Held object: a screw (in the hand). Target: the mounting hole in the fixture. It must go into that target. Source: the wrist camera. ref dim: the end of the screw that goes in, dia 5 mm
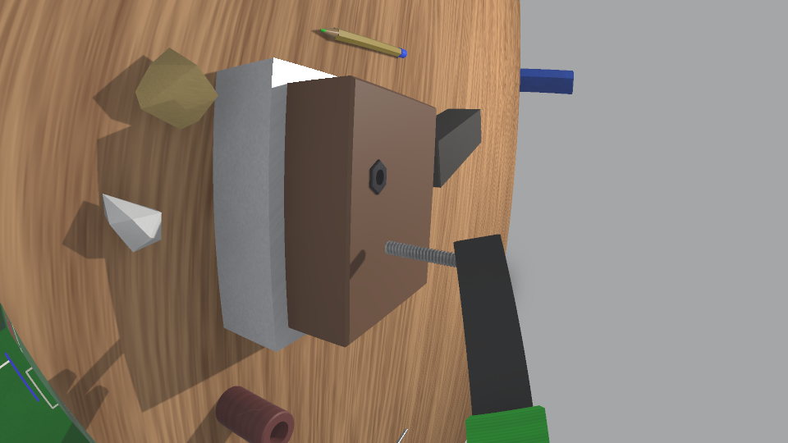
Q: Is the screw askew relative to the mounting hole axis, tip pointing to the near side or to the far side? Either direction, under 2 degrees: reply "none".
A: none
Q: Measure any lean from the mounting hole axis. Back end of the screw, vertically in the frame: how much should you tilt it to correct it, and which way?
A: 2°, up
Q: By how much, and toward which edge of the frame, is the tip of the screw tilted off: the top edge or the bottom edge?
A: 2° toward the top edge
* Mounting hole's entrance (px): [379, 177]
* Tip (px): [387, 247]
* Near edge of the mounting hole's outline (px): [376, 176]
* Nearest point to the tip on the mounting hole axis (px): [394, 178]
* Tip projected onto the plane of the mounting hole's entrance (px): [373, 244]
